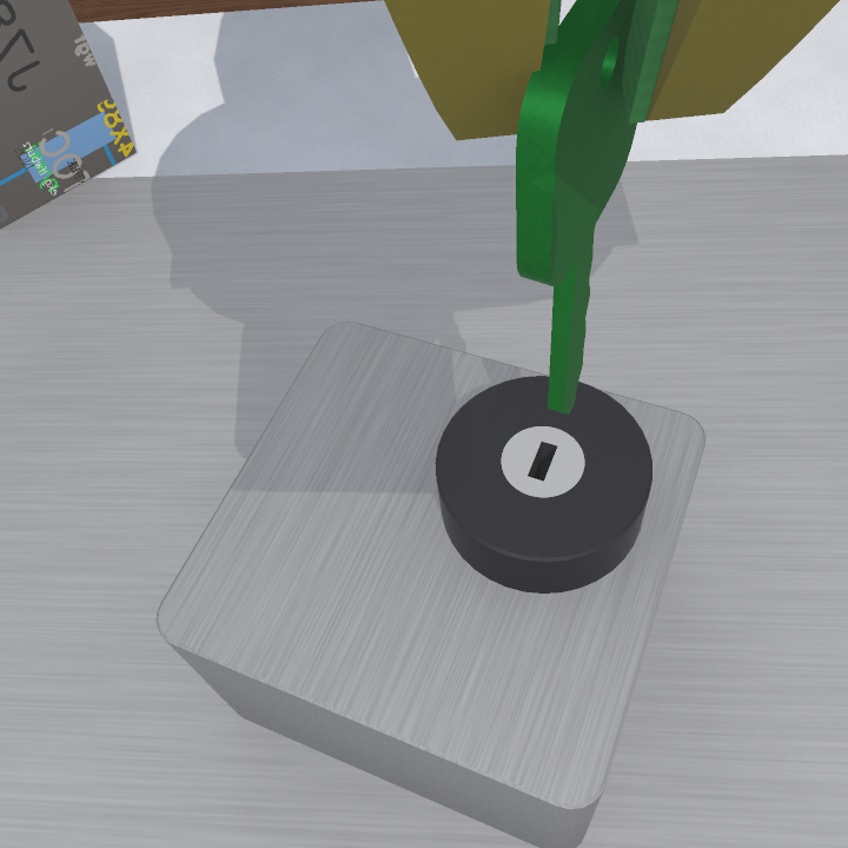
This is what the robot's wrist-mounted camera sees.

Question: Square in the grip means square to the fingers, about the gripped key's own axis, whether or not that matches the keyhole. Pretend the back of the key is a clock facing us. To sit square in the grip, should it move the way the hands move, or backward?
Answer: It should move backward, 30°.

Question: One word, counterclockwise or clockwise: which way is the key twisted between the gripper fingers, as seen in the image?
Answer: clockwise

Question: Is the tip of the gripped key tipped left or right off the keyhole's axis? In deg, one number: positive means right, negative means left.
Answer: 0

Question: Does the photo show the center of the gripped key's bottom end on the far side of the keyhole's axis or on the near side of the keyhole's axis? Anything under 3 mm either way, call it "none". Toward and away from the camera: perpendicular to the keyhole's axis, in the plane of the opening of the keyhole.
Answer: none

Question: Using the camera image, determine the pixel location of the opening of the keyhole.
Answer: [542, 461]

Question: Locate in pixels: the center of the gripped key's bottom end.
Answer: [563, 406]

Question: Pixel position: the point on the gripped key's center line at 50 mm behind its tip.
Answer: [590, 63]

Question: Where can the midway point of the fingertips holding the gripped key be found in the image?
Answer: [584, 103]

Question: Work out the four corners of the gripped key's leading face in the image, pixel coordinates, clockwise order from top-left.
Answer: [558, 398], [574, 403], [569, 414], [553, 408]

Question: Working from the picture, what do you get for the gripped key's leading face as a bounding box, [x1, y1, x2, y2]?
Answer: [553, 398, 574, 414]

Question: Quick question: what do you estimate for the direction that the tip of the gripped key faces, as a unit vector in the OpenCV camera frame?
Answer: [0.09, 0.55, 0.83]

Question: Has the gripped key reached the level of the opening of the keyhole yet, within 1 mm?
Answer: No

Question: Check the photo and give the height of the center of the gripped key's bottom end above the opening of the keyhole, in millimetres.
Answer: 14.9 mm

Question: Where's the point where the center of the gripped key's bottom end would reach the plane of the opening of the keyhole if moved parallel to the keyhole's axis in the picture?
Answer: [559, 464]

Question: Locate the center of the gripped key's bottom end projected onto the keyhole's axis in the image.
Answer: [545, 402]

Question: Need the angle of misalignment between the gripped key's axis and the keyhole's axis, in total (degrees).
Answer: 0 degrees
